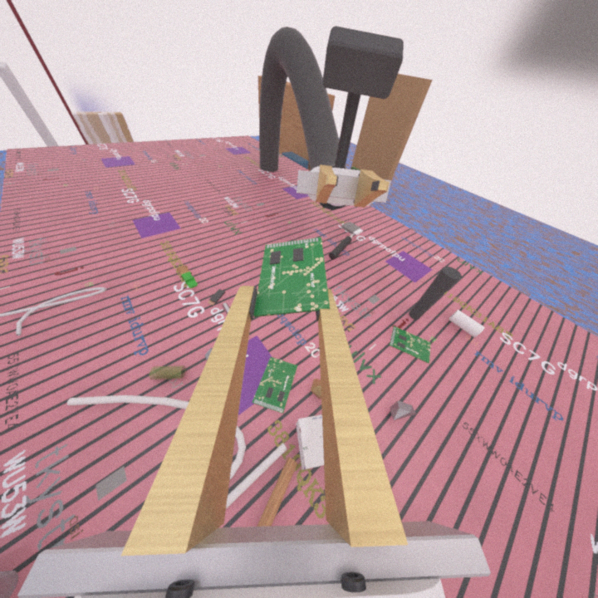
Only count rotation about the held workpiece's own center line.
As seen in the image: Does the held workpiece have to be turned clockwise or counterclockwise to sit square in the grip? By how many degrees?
Clockwise, 12 deg
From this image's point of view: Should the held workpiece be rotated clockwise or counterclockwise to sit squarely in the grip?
Clockwise
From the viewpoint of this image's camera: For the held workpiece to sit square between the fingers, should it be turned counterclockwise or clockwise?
Clockwise
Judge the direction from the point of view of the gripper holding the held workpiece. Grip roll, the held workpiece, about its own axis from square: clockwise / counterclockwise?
Counterclockwise
